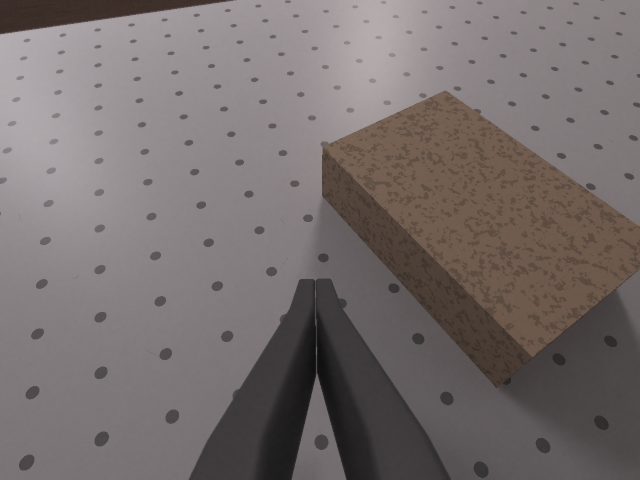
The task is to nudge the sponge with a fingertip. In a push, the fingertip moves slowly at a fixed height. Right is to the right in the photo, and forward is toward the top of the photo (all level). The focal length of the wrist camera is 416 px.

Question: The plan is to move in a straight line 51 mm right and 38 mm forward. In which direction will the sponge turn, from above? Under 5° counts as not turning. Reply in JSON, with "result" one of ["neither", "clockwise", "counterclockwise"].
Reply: {"result": "neither"}

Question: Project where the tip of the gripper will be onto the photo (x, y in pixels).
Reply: (451, 219)

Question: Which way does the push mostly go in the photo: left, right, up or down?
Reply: right

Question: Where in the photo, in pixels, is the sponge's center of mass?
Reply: (467, 216)

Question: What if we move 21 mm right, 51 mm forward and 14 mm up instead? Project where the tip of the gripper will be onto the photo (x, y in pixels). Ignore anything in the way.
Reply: (372, 167)

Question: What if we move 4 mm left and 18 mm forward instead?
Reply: (305, 264)

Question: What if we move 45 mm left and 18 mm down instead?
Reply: (191, 334)

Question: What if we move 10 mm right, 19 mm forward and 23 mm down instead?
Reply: (342, 294)
